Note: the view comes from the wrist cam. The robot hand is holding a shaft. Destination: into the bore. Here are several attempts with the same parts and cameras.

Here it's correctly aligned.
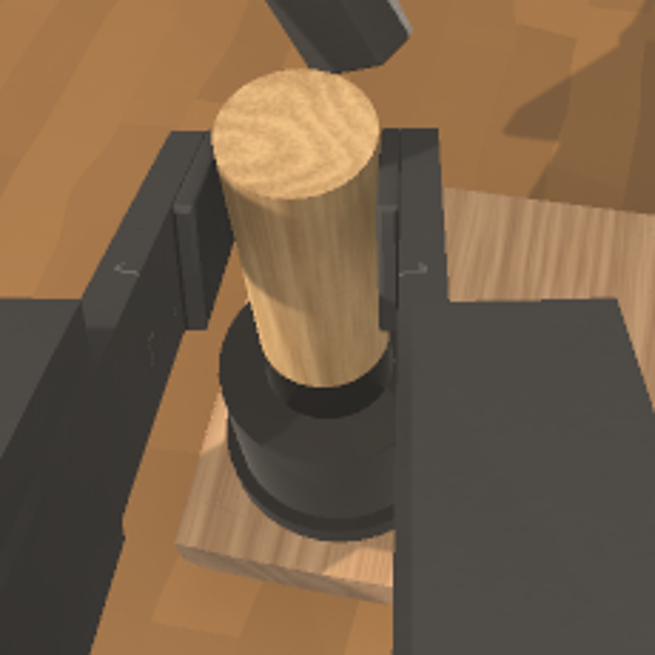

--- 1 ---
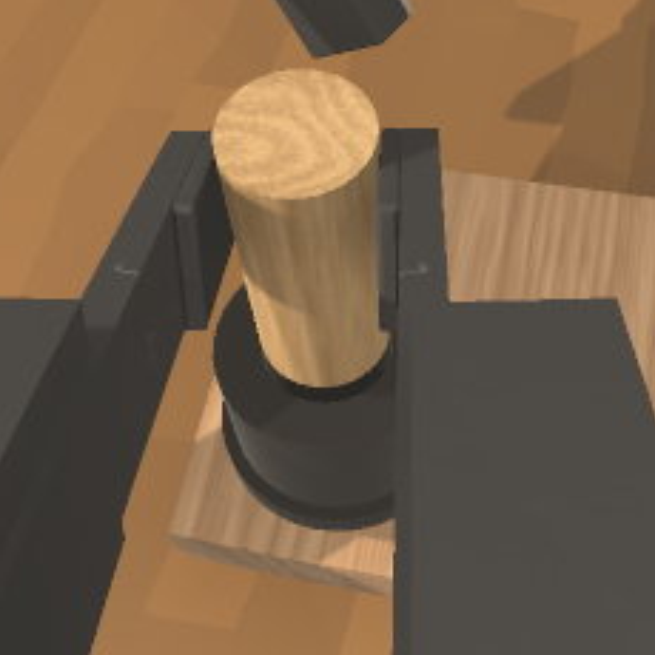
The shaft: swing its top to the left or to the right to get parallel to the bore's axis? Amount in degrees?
0.0°
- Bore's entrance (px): (326, 343)
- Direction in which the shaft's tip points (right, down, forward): [0.00, 0.66, 0.75]

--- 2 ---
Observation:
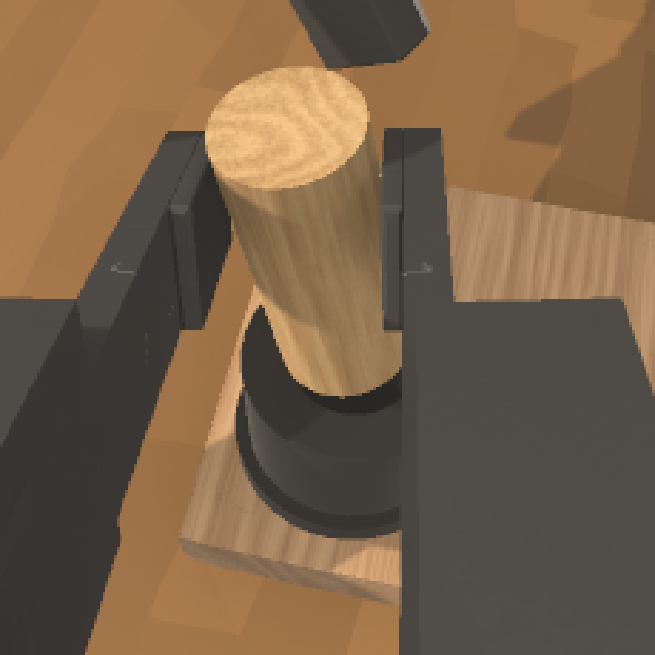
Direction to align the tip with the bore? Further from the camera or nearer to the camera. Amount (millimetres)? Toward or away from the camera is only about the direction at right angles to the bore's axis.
1.4 mm further
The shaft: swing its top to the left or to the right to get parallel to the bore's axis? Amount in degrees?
10.1° right
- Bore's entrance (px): (354, 356)
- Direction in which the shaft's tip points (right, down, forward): [0.09, 0.70, 0.71]

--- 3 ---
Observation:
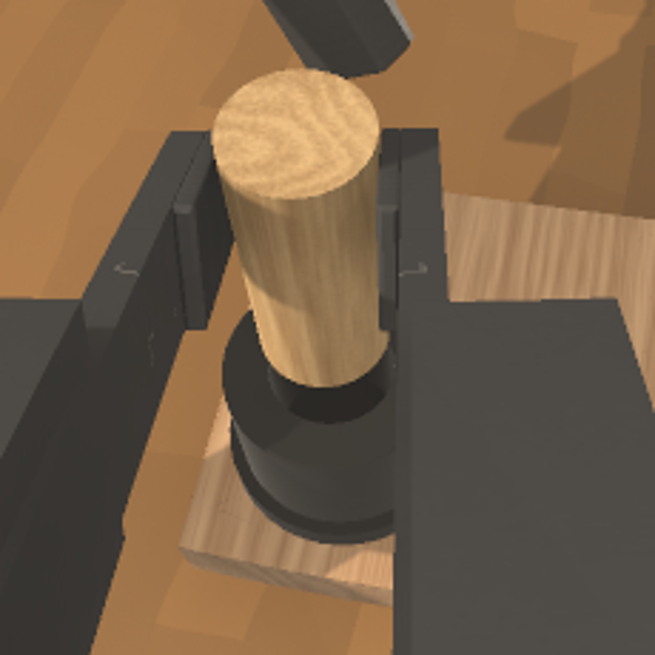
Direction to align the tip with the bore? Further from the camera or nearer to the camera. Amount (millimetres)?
0.1 mm further
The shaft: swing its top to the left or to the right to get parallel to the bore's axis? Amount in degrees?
0.3° left
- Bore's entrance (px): (331, 366)
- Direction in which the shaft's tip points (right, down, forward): [0.00, 0.66, 0.75]

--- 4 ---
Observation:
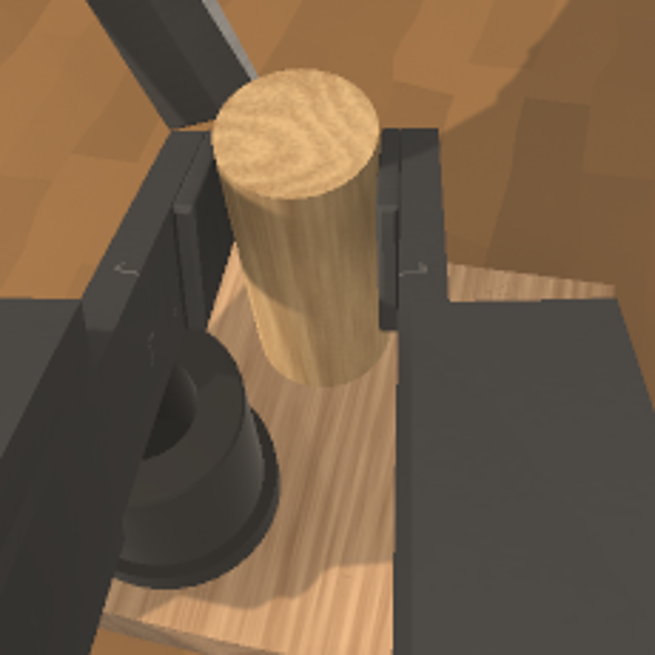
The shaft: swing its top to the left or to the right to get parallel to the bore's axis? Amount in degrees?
1.4° right
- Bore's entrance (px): (134, 404)
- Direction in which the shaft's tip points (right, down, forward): [0.00, 0.66, 0.75]

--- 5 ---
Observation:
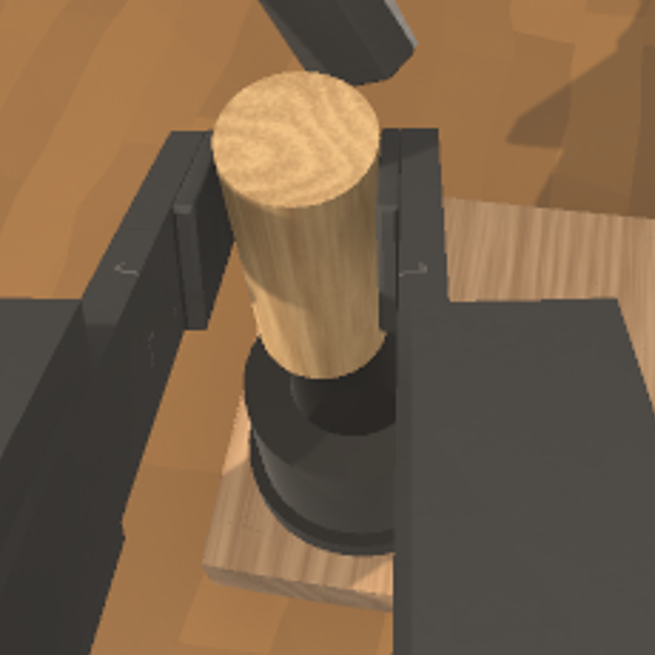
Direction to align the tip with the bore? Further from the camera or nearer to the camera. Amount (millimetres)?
3.5 mm nearer
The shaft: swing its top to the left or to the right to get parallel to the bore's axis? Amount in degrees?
0.0°
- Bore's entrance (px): (354, 378)
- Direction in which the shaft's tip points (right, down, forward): [-0.01, 0.62, 0.78]

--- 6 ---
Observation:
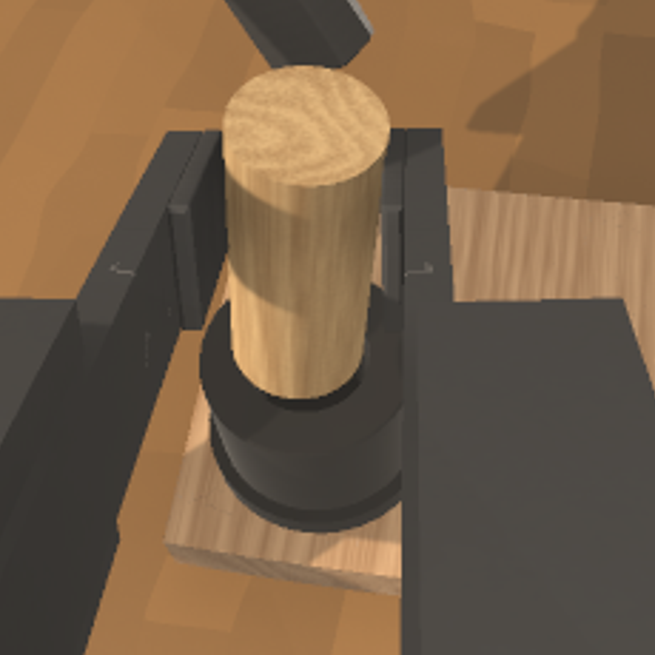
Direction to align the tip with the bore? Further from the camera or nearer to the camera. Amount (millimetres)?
4.4 mm further
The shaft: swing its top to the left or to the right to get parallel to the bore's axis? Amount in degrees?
7.1° left
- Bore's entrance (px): (306, 355)
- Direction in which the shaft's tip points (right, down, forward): [-0.11, 0.71, 0.69]

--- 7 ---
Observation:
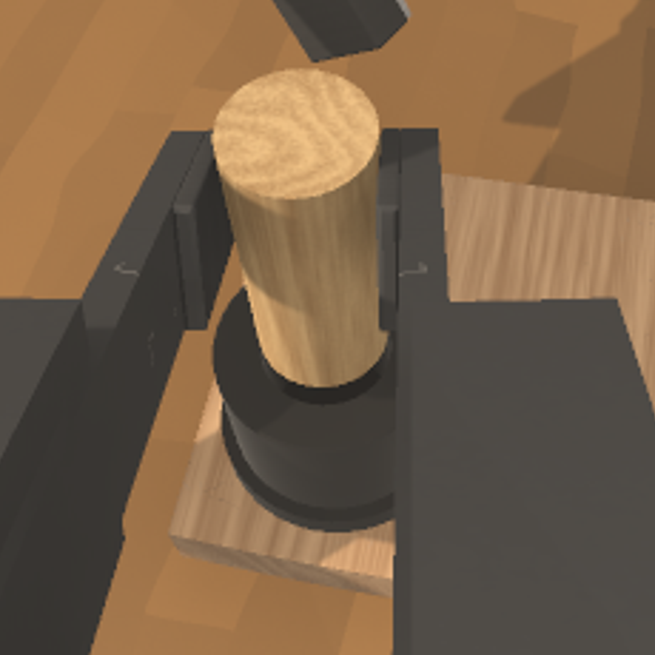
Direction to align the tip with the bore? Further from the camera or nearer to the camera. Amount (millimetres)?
0.2 mm further
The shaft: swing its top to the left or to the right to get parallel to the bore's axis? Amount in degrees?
0.2° left
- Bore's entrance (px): (325, 346)
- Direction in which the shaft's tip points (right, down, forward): [-0.01, 0.66, 0.75]
